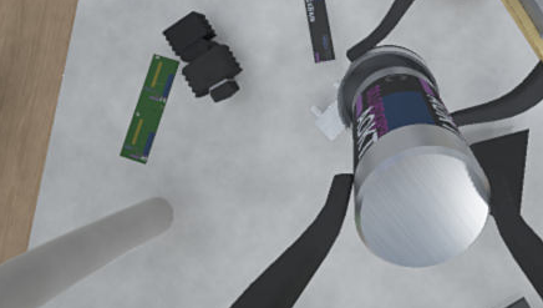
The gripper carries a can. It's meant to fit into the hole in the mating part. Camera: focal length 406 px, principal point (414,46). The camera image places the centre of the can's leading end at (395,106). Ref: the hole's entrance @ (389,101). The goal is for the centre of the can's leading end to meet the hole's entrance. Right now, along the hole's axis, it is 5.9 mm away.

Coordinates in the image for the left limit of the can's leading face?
(356,110)
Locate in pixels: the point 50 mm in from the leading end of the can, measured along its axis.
(407,149)
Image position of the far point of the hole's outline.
(391,147)
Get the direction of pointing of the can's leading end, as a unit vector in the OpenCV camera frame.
[-0.15, -0.24, 0.96]
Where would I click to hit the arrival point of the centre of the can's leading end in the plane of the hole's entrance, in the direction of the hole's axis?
(395,103)
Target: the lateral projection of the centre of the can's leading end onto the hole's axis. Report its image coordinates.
(389,104)
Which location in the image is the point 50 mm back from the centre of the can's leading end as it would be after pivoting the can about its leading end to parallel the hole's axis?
(398,138)
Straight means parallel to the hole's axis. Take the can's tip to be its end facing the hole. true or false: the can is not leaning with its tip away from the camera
true
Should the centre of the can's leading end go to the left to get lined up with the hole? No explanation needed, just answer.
yes
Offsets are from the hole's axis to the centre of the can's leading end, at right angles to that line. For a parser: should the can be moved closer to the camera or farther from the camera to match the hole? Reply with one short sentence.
It should be moved closer to the camera.
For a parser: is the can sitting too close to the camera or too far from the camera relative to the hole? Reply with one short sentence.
It is too far from the camera.
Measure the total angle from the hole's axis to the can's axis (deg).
8°
